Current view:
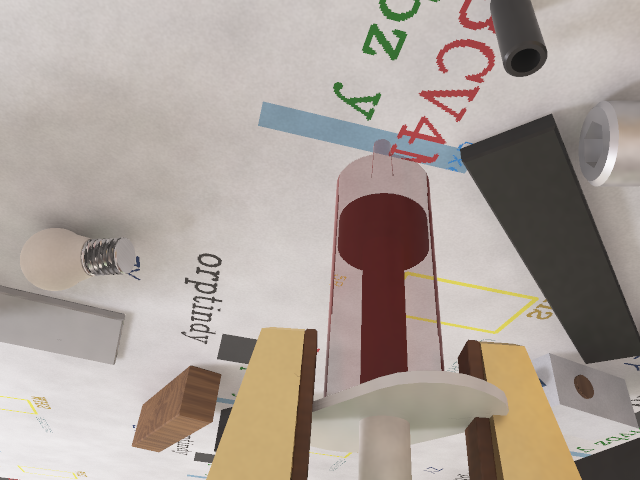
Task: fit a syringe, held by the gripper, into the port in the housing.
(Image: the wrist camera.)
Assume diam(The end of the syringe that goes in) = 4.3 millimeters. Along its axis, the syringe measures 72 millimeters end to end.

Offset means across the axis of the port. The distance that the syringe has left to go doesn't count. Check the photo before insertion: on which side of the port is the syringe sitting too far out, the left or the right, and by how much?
The left, 28 mm

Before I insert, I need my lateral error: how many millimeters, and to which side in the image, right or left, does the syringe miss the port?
28 mm, left

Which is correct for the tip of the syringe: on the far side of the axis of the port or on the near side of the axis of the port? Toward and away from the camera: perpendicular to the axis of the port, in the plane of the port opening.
Far side
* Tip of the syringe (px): [382, 145]
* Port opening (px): [525, 60]
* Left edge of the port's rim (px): [510, 63]
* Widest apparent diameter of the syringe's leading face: 17 px
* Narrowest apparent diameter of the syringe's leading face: 12 px
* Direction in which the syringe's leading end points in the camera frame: [0.07, -0.80, 0.59]

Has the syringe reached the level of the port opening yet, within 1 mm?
Yes
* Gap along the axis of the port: 0 mm
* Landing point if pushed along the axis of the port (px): [382, 144]
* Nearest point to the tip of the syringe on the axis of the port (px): [525, 61]
